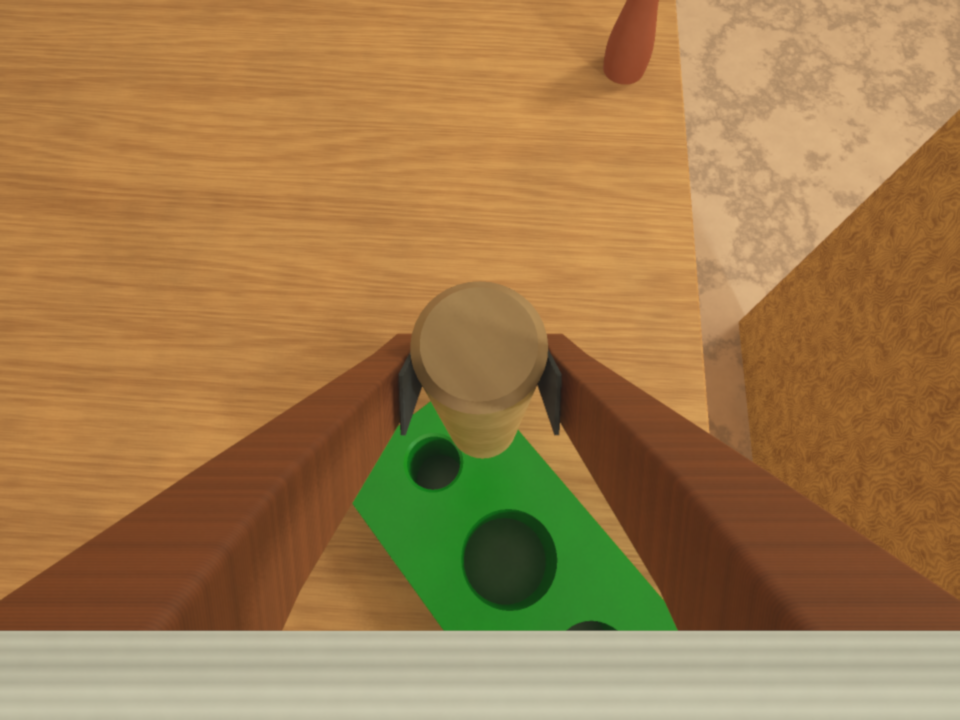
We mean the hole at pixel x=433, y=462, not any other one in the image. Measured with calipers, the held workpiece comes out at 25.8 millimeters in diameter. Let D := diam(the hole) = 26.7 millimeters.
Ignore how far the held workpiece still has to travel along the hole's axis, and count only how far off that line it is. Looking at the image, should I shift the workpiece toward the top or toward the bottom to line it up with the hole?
Shift it toward the bottom of the image.
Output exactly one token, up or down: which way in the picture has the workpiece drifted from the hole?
up
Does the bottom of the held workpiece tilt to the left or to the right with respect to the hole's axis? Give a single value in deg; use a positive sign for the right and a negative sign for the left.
1
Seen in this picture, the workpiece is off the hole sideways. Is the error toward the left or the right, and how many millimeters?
Toward the right, 24.2 mm
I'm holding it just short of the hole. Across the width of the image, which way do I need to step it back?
To the left.
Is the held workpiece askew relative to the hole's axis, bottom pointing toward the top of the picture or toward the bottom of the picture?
Up
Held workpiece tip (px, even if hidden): (482, 424)
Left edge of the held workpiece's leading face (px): (454, 424)
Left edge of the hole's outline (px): (406, 462)
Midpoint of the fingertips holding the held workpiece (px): (479, 357)
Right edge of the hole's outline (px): (460, 462)
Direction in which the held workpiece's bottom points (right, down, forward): [0.01, 0.24, 0.97]
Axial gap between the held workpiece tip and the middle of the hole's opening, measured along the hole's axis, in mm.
Unclear when looking along the axis: probably 51 to 81 mm. A look from the side would help.
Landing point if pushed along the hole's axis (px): (482, 458)
